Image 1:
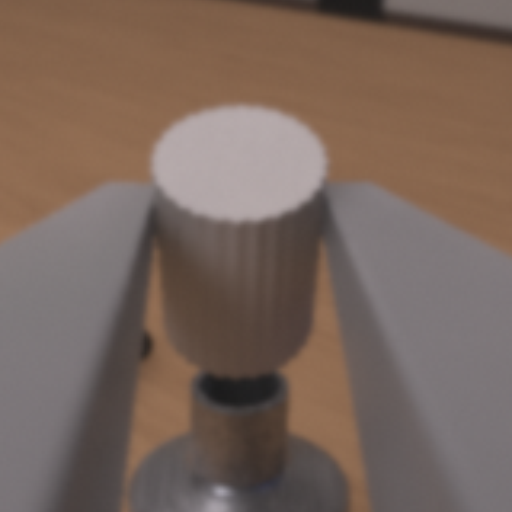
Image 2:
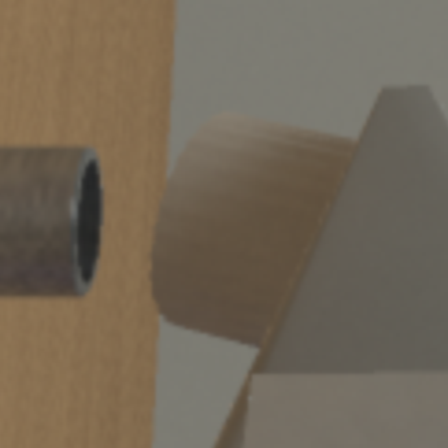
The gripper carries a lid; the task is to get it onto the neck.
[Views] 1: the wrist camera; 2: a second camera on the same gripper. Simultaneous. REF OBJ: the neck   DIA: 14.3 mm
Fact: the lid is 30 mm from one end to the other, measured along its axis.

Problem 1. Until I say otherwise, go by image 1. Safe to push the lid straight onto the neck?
Not yet. Swing the lid's rear end 22 degrees away from the viewer, pivoting on its leading end. Then slide it straight on.
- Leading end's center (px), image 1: [238, 318]
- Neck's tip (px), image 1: [239, 384]
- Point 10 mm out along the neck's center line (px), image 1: [240, 325]
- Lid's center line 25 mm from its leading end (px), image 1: [239, 188]
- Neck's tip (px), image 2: [89, 220]
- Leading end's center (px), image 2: [204, 217]
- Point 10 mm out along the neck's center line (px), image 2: [193, 220]
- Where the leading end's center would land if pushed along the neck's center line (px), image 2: [89, 217]
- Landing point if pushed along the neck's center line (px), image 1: [237, 384]
